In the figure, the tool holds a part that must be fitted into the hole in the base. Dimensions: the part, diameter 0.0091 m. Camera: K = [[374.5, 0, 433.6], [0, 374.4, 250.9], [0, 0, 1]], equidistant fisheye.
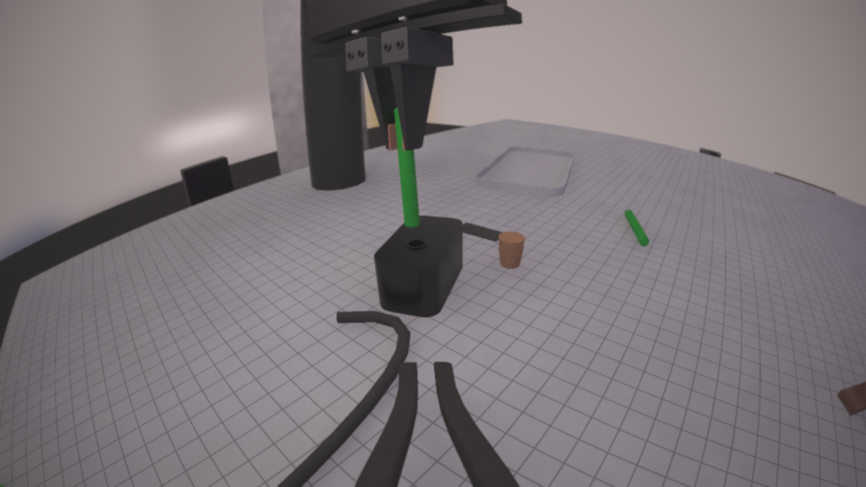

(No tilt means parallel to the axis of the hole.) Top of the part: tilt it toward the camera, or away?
Toward
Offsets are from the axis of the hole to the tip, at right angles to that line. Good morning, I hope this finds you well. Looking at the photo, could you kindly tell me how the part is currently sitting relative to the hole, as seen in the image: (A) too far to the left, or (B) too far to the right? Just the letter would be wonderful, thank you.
A
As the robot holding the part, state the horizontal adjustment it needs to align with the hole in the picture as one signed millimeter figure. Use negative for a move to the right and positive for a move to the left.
-2 mm
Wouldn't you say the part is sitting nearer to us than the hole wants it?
Yes
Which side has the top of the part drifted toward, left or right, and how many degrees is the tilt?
Left, 2°
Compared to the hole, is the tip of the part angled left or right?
Right.
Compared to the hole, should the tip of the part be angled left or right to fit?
Left.
